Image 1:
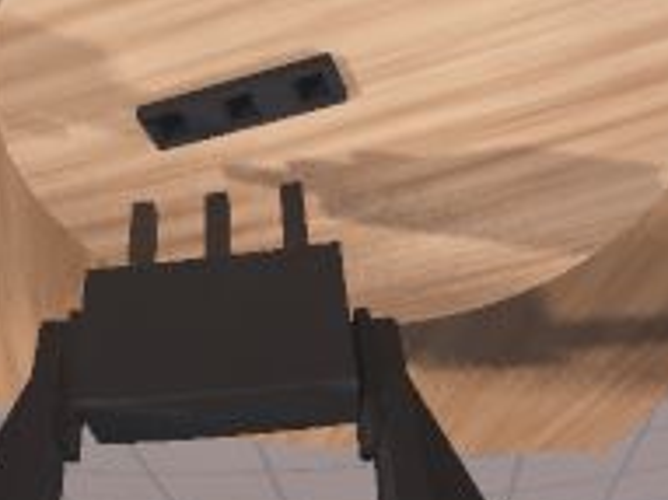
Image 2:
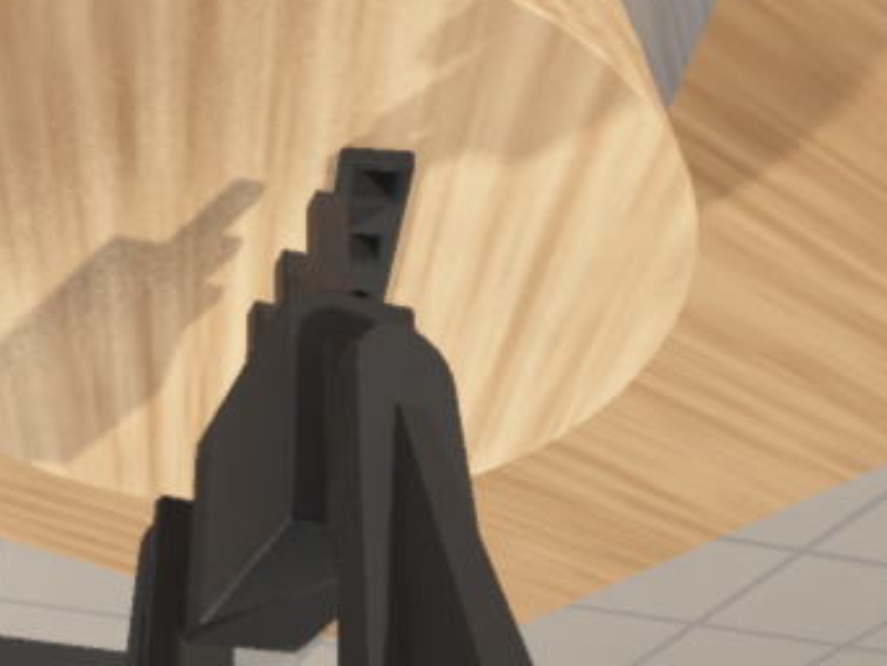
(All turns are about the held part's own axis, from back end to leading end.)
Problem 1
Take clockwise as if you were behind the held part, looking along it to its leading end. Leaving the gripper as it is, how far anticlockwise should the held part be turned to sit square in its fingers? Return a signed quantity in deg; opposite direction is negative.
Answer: -10

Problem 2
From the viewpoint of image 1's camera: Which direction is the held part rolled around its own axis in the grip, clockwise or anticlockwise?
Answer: anticlockwise

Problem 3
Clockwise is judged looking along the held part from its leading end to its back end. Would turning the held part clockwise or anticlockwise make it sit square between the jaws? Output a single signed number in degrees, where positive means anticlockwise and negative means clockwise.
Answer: +10

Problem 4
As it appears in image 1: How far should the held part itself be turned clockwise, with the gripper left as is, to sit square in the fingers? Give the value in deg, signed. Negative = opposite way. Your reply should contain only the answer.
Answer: +10
